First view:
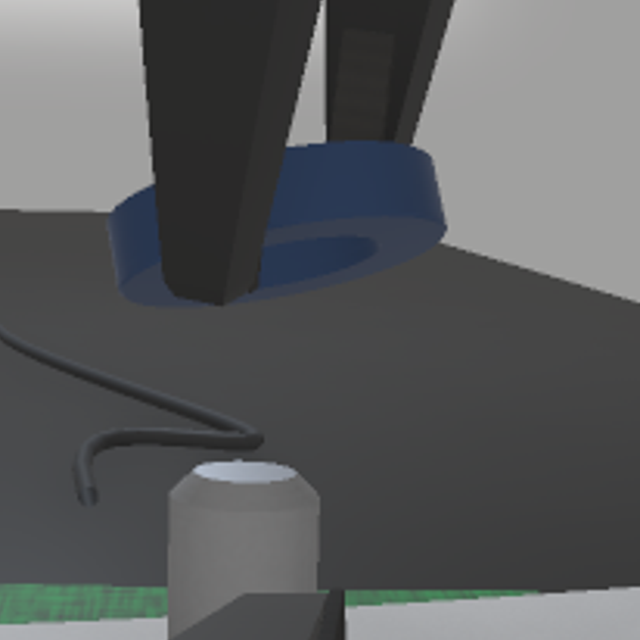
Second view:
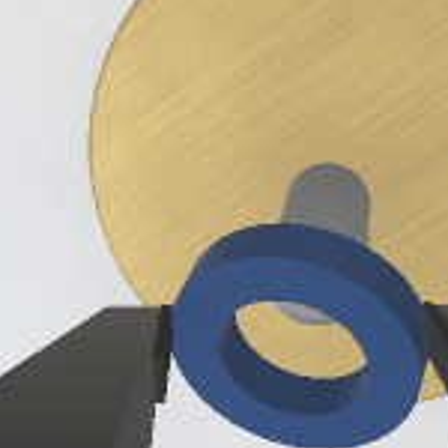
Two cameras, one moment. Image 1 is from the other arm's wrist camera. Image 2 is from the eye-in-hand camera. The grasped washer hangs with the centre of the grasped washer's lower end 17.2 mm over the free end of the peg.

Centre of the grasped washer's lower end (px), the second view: (306, 323)
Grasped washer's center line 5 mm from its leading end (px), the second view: (293, 355)
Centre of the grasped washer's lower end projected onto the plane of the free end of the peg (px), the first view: (276, 474)
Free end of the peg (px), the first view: (245, 471)
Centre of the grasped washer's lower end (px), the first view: (283, 264)
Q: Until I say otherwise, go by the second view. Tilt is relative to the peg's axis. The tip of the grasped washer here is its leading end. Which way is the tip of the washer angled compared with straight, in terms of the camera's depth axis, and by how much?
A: Toward the camera, 19°
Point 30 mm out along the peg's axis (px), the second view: (296, 403)
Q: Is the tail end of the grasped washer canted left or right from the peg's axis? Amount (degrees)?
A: Left, 9°
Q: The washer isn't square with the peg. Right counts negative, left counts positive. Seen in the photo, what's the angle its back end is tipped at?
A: 9°
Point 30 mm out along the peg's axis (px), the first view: (257, 105)
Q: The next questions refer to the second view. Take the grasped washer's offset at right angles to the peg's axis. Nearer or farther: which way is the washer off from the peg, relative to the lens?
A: Nearer
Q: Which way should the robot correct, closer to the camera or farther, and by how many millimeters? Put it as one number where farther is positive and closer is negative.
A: +3 mm
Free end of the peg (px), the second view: (315, 286)
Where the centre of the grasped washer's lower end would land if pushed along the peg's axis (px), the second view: (316, 264)
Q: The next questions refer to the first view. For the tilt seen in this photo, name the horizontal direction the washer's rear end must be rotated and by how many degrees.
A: Right, 13°
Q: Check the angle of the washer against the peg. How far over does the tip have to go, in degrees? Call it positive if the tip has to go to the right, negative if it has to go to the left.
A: -13°
